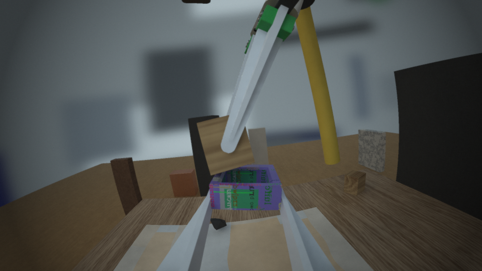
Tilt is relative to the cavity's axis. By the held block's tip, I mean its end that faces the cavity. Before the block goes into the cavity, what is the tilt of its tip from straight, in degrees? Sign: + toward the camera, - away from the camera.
+6.6°
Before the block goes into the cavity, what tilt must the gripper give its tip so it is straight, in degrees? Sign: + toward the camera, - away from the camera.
-6.6°
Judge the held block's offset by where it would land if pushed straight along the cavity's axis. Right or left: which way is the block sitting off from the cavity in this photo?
left
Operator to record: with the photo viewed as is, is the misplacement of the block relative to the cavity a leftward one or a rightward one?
Leftward
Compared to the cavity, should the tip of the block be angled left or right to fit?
Left.
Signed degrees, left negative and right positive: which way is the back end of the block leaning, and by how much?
-14.9°
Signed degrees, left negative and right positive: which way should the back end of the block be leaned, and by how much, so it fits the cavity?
+14.9°
